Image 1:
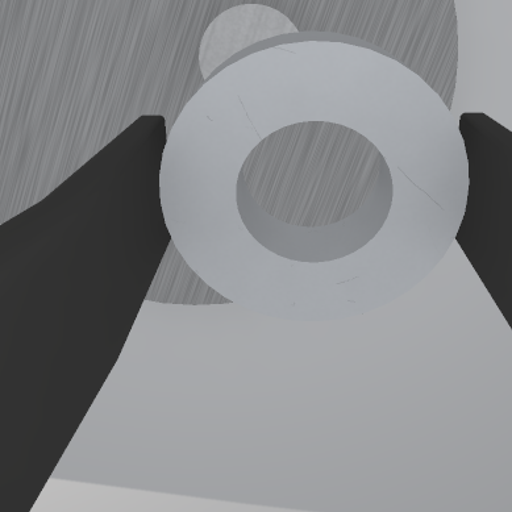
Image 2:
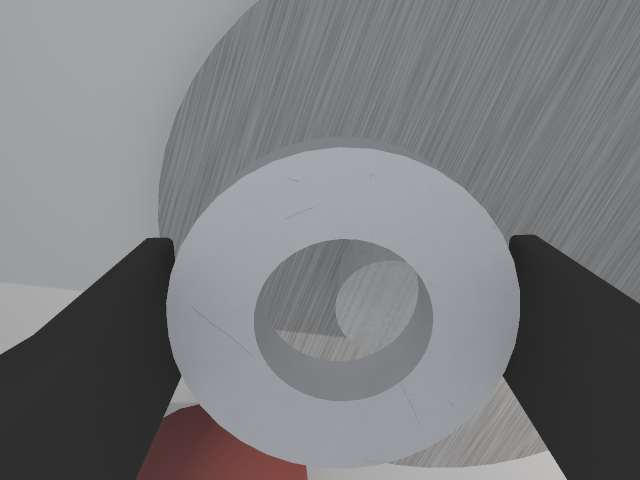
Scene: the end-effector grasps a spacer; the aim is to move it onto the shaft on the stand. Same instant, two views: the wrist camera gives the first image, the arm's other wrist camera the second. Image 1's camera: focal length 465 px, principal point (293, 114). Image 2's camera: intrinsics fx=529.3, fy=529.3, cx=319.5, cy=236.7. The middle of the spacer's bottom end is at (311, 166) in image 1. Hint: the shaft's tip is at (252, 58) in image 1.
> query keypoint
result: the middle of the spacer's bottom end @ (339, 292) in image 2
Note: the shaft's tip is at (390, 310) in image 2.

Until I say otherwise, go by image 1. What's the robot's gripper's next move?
Tilt the spacer's back end 6° right and 6° toward the top of the picture, pivoting on its leading end. Shift the spacer 10 mm left and 18 mm toward the top of the picture. Then push it straight on.
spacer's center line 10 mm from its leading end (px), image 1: (314, 191)
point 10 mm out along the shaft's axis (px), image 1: (253, 62)
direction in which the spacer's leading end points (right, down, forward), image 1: [-0.01, -0.30, 0.95]
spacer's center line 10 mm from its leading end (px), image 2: (343, 319)
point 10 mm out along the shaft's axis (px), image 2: (392, 336)
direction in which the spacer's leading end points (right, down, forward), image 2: [-0.01, -0.30, 0.95]
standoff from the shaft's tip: 25 mm
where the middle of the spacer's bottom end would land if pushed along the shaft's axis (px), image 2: (346, 232)
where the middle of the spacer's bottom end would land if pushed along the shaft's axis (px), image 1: (295, 133)
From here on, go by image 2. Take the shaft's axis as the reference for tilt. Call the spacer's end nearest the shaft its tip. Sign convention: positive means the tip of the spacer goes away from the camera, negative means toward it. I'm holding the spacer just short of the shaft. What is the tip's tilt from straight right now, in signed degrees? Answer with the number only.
5
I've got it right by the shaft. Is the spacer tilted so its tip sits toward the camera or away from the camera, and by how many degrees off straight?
Tip away from the camera, 5°
